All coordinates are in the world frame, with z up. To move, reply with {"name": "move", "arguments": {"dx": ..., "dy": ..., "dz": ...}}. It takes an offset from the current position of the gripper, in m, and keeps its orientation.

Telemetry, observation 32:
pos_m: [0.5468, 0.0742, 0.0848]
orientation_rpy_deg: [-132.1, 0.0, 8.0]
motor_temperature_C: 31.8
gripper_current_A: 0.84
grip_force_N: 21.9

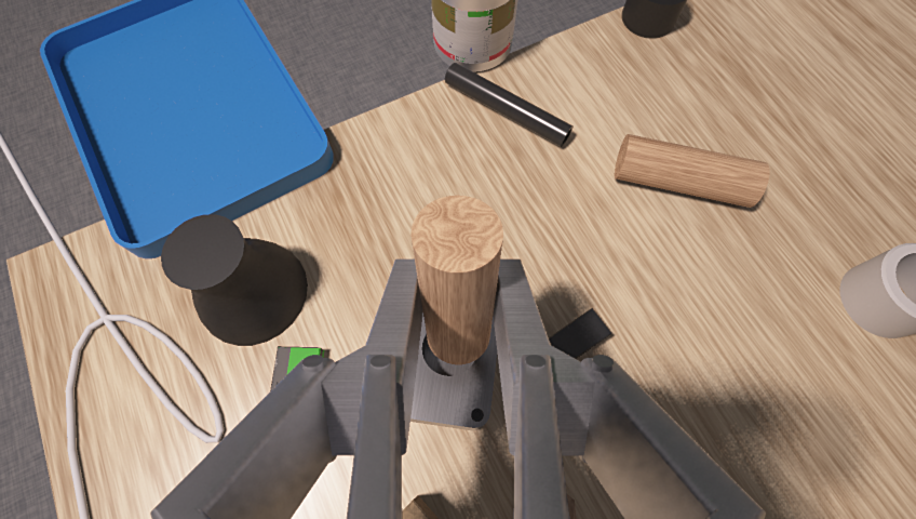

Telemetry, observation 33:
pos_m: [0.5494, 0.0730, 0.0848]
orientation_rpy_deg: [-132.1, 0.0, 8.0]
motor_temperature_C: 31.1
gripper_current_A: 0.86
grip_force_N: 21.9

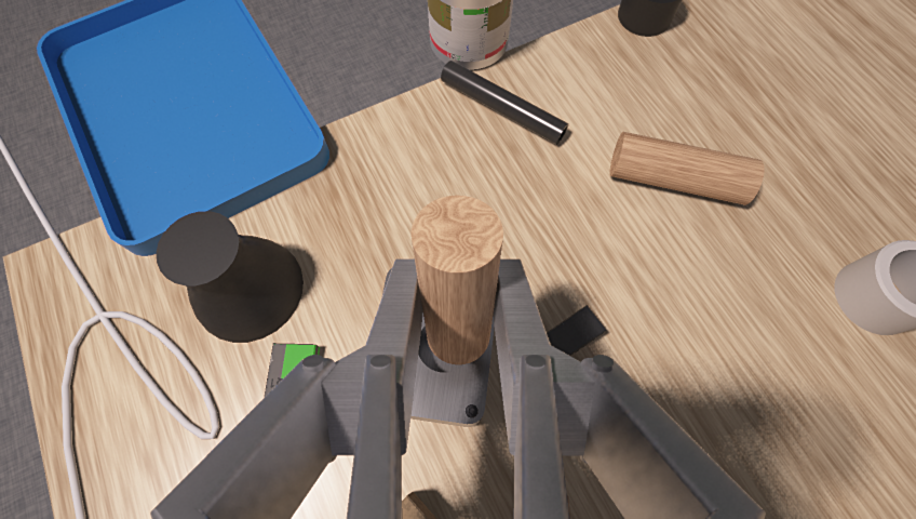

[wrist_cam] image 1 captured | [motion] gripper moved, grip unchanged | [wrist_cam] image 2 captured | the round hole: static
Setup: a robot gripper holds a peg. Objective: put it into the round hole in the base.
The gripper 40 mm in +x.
{"name": "move", "arguments": {"dx": 0.0400, "dy": 0.0000, "dz": 0.0000}}

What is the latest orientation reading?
[-132.1, 0.0, 8.0]

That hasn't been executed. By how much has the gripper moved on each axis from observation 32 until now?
[0.0026, -0.0012, 0.0000]
